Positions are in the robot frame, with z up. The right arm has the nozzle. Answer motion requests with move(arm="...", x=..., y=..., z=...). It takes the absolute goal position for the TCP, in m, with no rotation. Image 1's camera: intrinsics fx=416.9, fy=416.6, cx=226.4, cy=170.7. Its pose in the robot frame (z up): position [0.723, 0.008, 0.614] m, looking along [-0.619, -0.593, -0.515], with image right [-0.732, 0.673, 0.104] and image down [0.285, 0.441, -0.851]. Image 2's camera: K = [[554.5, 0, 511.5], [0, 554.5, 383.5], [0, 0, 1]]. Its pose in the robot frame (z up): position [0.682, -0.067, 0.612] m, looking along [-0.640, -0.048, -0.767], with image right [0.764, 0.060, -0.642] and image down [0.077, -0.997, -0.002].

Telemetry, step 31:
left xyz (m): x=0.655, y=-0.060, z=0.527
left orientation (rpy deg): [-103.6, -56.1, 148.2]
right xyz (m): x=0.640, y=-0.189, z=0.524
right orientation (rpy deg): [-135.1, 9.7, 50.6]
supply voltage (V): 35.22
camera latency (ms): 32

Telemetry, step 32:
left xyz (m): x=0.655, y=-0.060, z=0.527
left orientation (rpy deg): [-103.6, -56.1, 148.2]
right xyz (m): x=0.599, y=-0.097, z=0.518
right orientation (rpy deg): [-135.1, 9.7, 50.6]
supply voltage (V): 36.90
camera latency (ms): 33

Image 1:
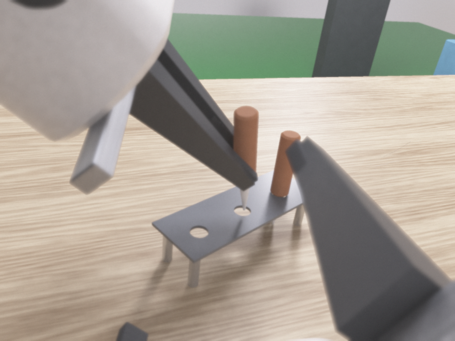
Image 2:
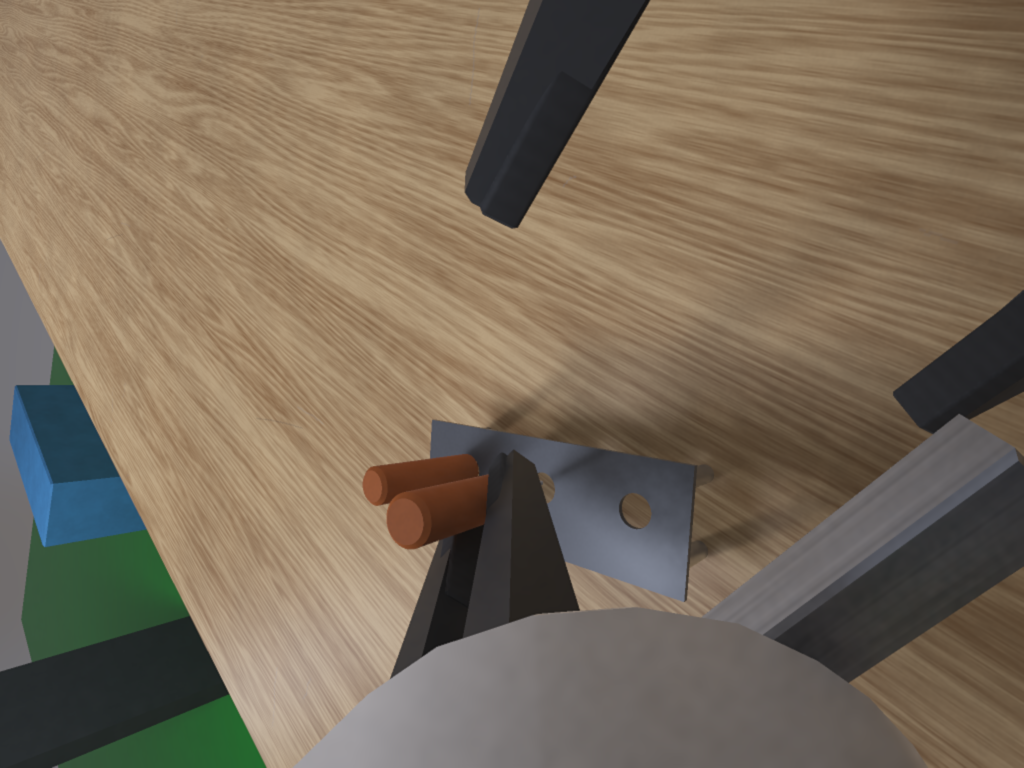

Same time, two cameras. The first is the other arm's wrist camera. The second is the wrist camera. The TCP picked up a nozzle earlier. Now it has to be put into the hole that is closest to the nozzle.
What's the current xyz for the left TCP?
x=0.655, y=-0.060, z=0.527

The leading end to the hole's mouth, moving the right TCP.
move(arm="right", x=0.598, y=-0.099, z=0.516)
